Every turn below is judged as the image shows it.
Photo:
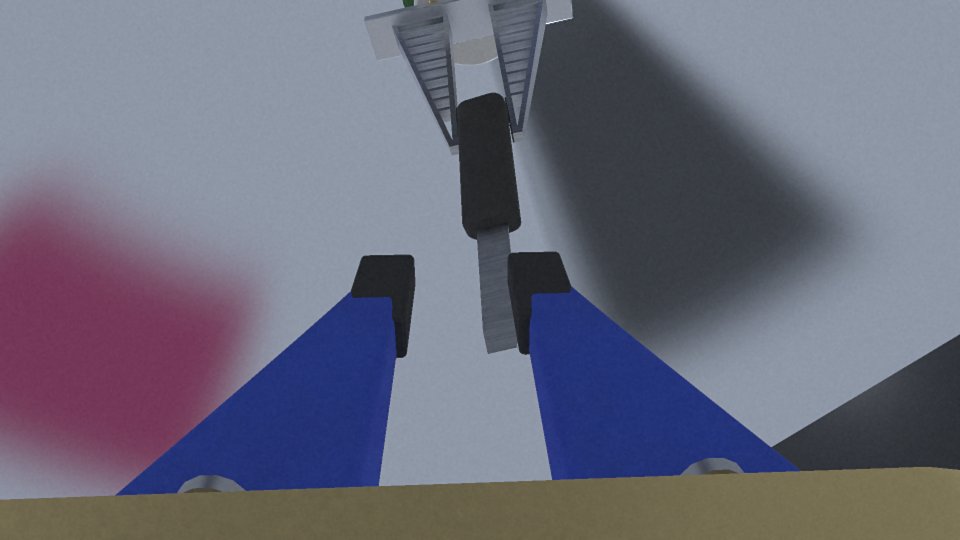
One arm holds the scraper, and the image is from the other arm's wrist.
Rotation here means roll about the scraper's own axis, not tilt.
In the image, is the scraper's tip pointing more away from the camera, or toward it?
Toward
